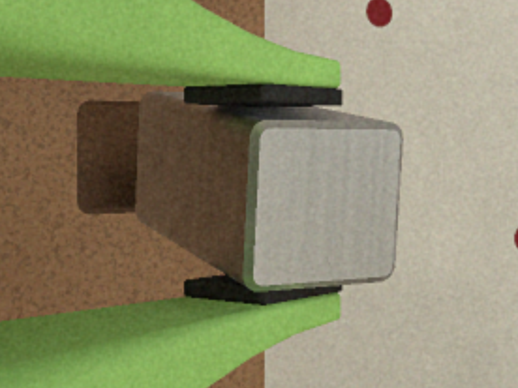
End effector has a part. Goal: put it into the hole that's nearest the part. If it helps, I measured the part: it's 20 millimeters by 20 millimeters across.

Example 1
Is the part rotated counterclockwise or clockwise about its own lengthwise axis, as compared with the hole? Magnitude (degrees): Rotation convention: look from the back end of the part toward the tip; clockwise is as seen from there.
0°
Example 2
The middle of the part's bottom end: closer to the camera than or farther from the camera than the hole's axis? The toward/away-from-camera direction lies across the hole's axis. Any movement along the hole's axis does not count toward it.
Closer
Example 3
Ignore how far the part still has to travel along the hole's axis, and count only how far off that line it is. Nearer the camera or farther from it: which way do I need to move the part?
Farther from it.
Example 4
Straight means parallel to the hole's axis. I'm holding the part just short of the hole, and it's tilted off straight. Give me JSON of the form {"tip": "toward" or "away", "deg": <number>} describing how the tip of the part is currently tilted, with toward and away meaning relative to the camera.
{"tip": "away", "deg": 2}
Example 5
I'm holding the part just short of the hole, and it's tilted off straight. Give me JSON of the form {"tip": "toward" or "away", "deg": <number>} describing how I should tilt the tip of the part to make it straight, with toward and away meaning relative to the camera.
{"tip": "toward", "deg": 2}
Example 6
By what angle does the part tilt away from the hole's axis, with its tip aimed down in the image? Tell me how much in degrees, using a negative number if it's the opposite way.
-7
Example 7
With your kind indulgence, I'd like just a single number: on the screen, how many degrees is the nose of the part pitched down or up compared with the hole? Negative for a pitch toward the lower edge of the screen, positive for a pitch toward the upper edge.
+7°
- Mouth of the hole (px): (134, 157)
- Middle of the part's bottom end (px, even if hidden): (201, 157)
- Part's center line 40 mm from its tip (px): (313, 199)
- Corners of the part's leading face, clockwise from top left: (144, 96), (260, 99), (254, 214), (139, 218)
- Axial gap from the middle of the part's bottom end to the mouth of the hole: 36 mm
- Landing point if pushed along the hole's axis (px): (126, 155)
